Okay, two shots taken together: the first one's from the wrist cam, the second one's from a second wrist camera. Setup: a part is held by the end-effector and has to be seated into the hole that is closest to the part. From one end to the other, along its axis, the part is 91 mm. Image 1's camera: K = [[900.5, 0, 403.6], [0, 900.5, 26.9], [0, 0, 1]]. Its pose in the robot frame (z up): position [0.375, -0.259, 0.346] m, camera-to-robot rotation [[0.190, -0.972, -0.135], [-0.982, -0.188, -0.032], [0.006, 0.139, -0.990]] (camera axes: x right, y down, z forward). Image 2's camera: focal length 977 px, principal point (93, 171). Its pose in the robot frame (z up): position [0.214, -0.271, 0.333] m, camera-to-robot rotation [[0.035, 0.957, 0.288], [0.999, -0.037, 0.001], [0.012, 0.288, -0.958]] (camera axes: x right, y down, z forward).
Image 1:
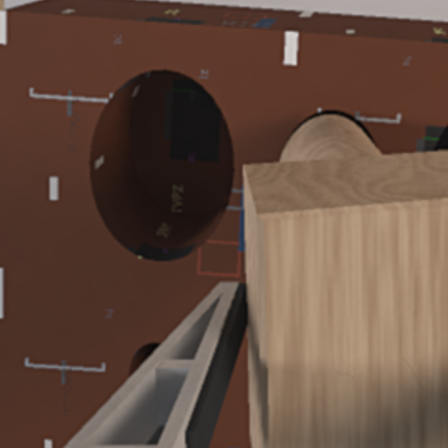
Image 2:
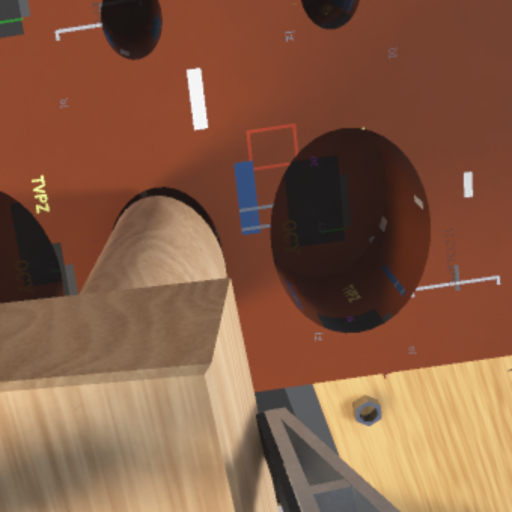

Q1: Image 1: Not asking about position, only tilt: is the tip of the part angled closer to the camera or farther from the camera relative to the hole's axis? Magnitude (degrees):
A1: farther, 4°
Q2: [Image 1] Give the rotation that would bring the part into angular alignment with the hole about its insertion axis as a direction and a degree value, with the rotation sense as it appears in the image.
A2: clockwise 4 deg
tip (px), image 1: (328, 185)
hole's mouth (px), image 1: (330, 178)
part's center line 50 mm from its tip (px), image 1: (369, 259)
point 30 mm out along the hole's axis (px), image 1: (320, 219)
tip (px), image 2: (168, 269)
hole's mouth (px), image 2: (166, 260)
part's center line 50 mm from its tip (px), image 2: (126, 385)
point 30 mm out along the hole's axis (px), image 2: (178, 315)
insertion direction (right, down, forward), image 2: [-0.01, -0.29, 0.96]
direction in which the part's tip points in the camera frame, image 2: [0.22, -0.33, 0.92]
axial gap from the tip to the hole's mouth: 5 mm
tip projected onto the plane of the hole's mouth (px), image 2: (166, 261)
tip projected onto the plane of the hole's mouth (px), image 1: (329, 178)
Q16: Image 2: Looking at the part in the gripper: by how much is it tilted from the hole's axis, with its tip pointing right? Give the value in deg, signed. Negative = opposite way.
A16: 14
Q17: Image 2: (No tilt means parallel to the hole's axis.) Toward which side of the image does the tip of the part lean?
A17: Right
